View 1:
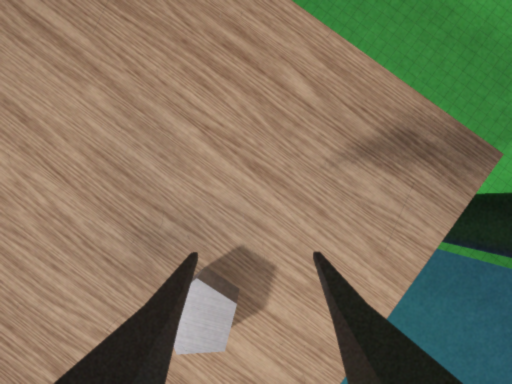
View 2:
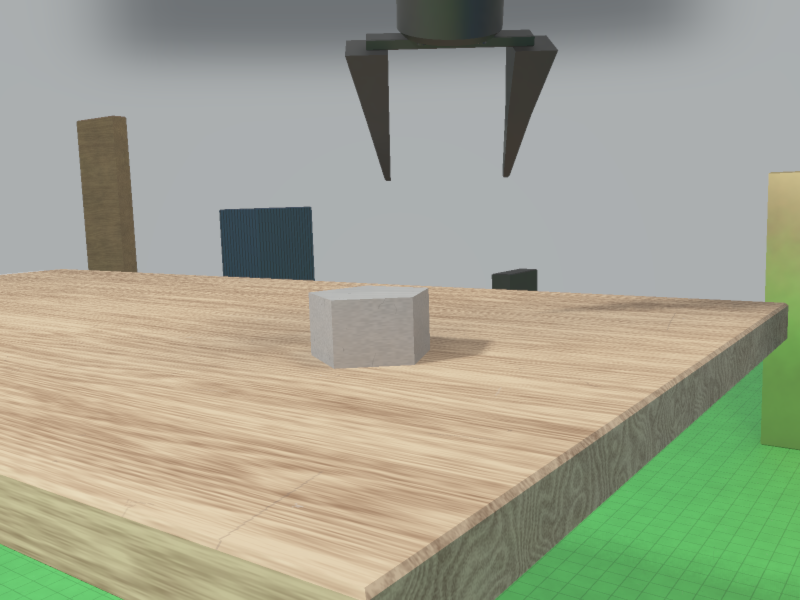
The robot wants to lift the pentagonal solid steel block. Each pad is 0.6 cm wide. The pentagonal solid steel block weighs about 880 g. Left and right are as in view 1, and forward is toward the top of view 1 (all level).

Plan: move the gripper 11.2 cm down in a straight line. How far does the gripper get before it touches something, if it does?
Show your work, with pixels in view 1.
Path of the gripper's tip: [255, 254] to [255, 230]
Height above the table: 10.0 cm to -1.2 cm
After 10.0 cm, a finger hits the table at [221, 234].
Answer: About 10.0 cm
